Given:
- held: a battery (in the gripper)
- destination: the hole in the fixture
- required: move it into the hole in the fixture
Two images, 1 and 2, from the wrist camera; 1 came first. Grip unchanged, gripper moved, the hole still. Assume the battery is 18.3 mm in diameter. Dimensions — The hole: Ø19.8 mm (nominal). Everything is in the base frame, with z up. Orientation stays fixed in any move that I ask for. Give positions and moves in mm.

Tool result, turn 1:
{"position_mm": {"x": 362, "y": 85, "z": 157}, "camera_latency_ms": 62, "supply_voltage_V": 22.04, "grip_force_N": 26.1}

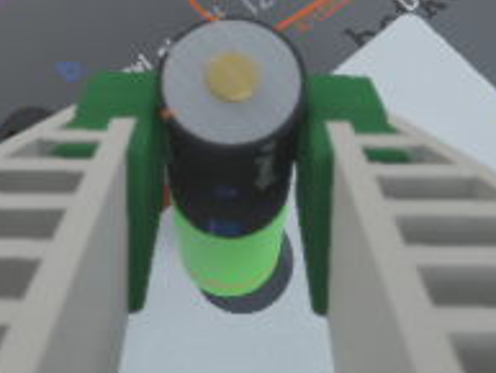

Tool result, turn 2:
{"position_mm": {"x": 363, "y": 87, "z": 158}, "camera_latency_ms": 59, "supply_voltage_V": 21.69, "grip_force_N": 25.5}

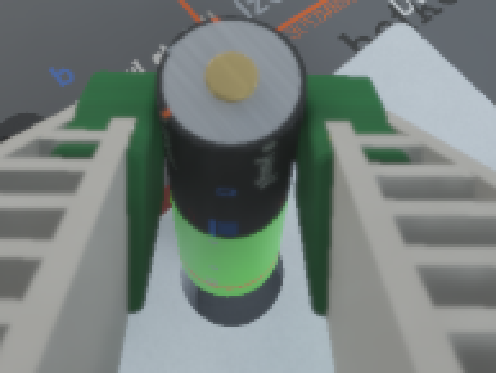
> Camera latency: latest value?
59 ms
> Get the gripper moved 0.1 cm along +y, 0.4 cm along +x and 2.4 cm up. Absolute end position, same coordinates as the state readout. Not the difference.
{"x": 367, "y": 88, "z": 182}
